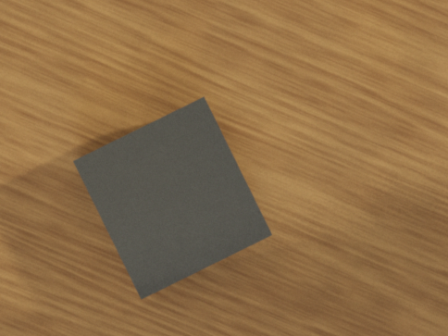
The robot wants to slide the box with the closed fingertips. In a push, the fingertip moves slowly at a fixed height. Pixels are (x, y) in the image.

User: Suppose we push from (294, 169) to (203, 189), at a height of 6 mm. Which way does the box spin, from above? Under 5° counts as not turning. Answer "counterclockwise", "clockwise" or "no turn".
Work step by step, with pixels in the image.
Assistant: In the image, it goes mostly left.
The center of mass is at (171, 198).
The push's line passes through the center of mass.
Pushing left, through the center of mass, slides it with almost no turn.
Answer: no turn
